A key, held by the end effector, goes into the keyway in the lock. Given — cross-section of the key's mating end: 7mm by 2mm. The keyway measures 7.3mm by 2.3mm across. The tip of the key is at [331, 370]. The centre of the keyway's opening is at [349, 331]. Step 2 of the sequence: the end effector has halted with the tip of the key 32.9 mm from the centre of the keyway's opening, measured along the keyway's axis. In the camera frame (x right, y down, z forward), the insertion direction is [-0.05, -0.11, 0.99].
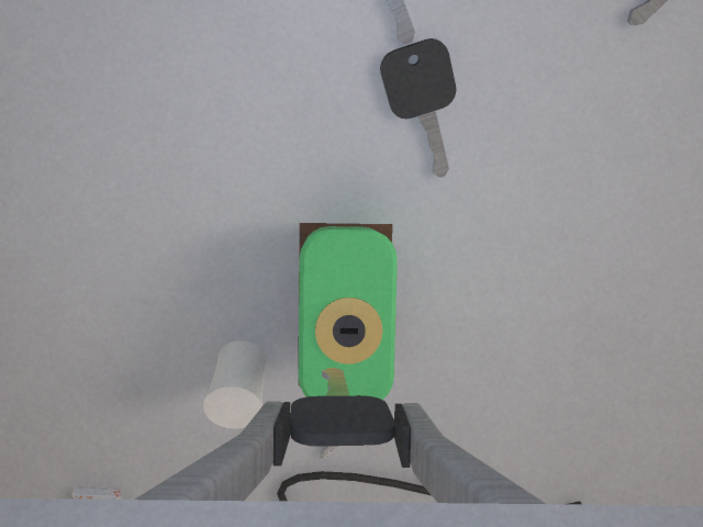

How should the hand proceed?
Swing the key's tail end 3 degrees left, pivoting on its tip. Shift the key 7.2 mm right and 5.8 mm toward the top of the picture. Then slide it straight in.
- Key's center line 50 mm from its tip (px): [343, 431]
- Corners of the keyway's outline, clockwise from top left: [339, 328], [358, 328], [358, 334], [339, 333]
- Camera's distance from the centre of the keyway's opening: 22.2 cm
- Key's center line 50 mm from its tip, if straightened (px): [334, 430]
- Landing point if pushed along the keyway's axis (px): [330, 345]
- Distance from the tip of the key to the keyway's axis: 9.3 mm
